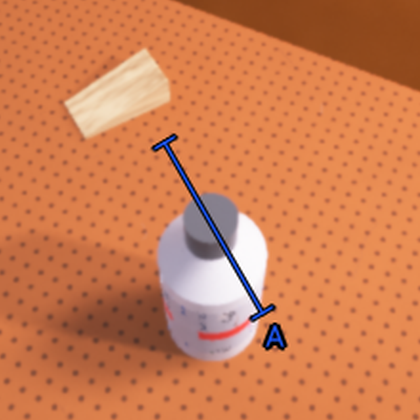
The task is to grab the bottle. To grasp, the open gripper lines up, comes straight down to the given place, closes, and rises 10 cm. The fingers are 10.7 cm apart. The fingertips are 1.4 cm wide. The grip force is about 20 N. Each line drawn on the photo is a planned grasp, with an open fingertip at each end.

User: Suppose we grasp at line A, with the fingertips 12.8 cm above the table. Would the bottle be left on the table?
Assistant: No
